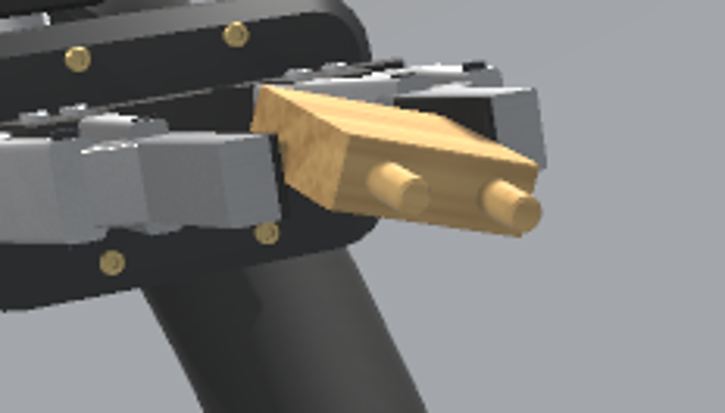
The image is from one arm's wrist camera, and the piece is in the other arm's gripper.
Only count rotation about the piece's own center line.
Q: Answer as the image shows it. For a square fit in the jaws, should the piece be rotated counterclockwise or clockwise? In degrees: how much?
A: counterclockwise, 18°
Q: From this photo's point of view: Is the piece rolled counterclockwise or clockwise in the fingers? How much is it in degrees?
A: clockwise, 18°
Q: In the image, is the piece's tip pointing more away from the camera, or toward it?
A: toward
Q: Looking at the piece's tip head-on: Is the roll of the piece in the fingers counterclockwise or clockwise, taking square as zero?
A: clockwise
